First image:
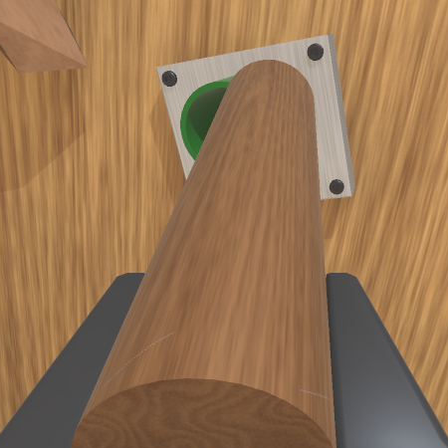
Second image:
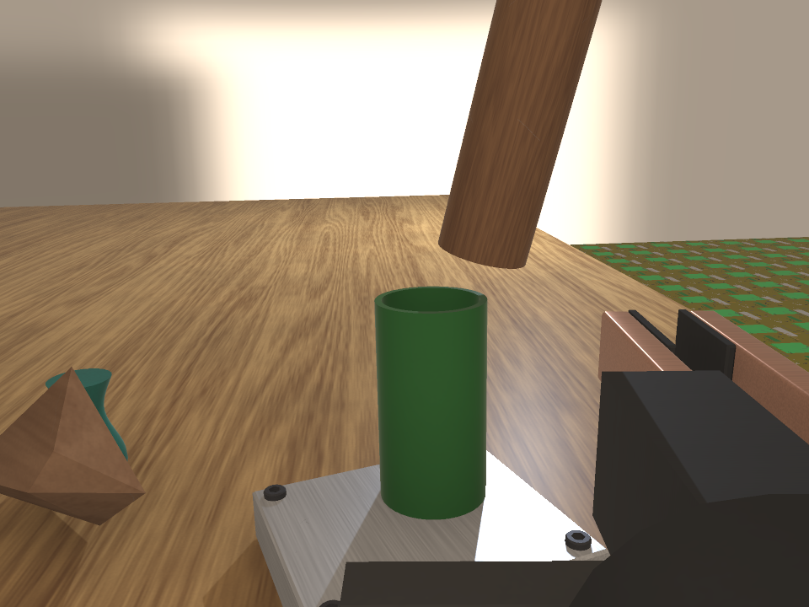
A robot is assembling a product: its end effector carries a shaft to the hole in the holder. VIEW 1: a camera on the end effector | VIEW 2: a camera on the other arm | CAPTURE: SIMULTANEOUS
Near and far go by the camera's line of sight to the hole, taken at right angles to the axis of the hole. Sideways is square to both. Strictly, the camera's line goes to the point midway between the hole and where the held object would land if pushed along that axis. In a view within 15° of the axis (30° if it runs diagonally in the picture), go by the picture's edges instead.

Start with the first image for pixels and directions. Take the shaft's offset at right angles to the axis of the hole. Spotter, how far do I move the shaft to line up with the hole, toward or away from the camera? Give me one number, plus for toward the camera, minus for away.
-20 mm
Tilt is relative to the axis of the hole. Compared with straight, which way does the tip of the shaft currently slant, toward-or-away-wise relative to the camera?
Away from the camera
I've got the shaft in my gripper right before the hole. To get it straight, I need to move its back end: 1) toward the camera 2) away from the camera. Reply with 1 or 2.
2
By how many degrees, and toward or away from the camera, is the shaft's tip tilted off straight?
6 degrees, away from the camera.
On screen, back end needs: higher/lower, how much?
Higher, 13°
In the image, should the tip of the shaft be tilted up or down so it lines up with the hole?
down
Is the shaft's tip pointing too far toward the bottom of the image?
No
